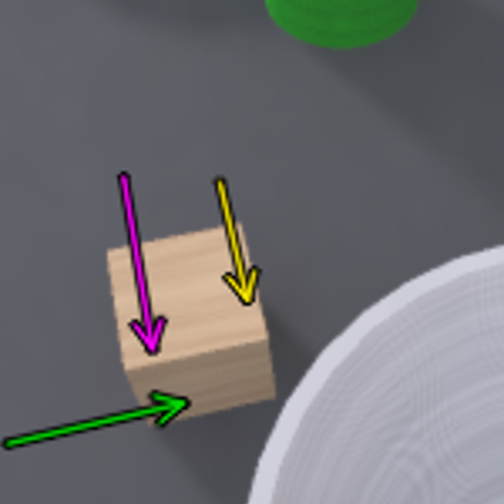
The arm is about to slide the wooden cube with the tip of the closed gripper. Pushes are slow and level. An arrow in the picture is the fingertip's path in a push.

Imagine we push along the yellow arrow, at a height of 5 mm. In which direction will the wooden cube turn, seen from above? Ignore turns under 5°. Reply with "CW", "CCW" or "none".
CW
